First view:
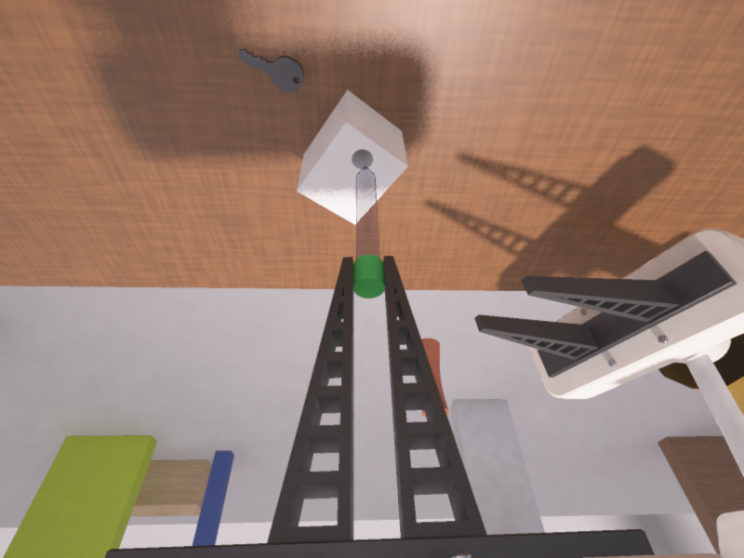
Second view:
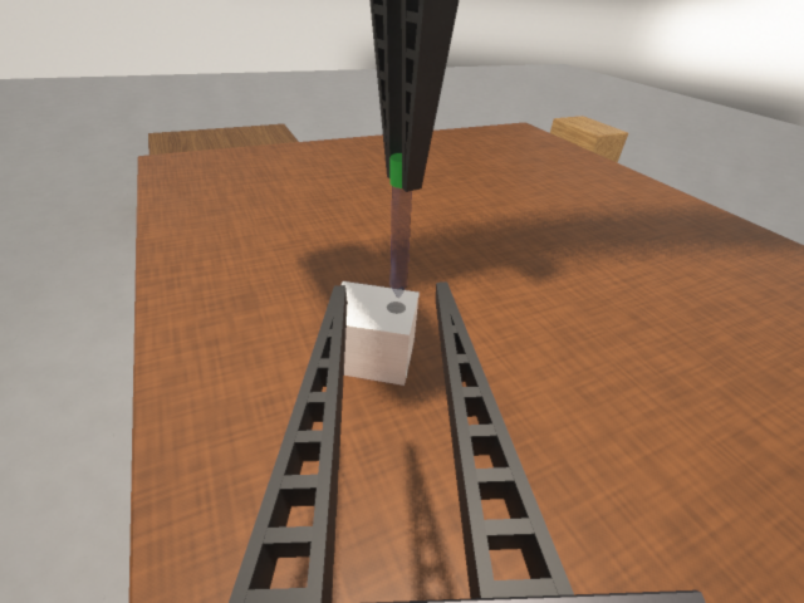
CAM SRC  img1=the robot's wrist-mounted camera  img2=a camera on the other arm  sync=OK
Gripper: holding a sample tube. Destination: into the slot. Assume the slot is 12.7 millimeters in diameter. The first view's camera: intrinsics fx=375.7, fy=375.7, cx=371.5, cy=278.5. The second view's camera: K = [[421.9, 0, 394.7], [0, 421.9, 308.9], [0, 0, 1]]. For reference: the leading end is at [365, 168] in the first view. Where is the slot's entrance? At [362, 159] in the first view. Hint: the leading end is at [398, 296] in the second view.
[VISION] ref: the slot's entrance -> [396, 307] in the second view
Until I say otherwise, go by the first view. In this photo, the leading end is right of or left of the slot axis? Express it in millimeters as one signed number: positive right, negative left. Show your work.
Leading end at [365, 168], slot at [362, 159]
Gap along the axis ≈ 9.9 mm
Pushed straight in, it lands at [365, 159]
Its miss has a component of 2.8 px right
Scale that way ≈ 1.72 px/mm
Offset = 2.8 / 1.72 = 1.6 mm
Final answer: 1.6

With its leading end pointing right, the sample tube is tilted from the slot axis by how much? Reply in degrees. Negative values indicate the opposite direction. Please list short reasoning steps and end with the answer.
Leading end at [365, 168]
50 mm back along its center line: [367, 226]
If it were straight, that would be at [366, 224]
The difference has a component of 0.3 px right
At about 2.12 px/mm, that's 0.3 / 2.12 = 0.1 mm
Its back end leans asin(0.1 / 50) = 0° that way
Final answer: 0

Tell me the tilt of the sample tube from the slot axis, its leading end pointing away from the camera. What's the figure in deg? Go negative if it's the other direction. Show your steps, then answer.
If it were straight, the sample tube would be seen about 30° from end-on
It's seen about 32° from end-on
Its back end leans 32 - 30 = 2° farther from the camera, so its leading end points closer to the camera
Final answer: -2
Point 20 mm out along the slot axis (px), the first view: [362, 178]
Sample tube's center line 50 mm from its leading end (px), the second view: [400, 226]
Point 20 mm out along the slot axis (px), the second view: [397, 282]
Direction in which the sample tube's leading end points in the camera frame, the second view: [-0.02, 0.77, 0.64]
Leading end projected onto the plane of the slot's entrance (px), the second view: [397, 308]
